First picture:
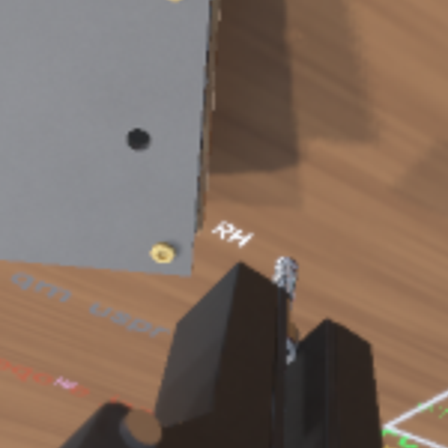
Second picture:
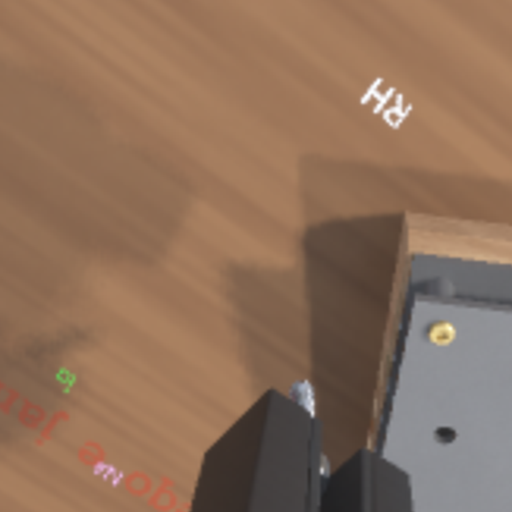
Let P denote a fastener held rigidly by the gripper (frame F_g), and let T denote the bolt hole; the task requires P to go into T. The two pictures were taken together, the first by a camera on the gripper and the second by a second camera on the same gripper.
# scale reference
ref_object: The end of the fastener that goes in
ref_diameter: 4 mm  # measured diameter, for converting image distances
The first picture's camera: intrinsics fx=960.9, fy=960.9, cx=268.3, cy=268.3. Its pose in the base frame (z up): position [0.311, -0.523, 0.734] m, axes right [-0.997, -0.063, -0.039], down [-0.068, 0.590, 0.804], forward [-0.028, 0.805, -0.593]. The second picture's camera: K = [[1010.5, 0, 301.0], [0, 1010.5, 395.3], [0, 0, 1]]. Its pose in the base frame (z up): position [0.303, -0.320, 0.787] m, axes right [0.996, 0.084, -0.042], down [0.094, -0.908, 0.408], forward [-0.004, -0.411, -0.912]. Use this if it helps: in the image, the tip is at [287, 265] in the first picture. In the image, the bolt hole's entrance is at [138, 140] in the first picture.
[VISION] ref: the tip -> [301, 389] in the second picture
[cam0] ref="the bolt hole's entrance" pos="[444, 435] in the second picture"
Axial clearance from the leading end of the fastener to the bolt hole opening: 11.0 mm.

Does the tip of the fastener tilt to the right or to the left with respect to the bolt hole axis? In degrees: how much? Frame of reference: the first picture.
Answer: Right, 6°
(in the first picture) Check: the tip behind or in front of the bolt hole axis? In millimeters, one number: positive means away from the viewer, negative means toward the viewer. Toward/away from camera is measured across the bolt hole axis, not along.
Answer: 15
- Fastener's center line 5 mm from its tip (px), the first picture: [284, 282]
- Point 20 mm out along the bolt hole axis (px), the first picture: [123, 204]
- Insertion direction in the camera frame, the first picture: [0.01, -0.61, 0.79]
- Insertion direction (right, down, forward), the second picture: [0.07, -0.64, 0.76]
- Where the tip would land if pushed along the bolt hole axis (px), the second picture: [305, 349]
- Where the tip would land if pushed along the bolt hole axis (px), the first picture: [286, 229]
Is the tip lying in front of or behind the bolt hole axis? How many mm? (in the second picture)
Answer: In front, 19 mm
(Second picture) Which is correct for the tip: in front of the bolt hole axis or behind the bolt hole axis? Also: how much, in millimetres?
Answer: In front, 19 mm
